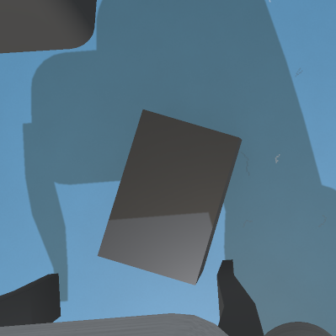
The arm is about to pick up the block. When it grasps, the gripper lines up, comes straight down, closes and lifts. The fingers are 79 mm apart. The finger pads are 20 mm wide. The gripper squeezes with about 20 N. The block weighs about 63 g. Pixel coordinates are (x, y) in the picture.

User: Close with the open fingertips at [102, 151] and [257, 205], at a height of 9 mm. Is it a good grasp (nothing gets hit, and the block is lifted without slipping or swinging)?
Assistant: Yes
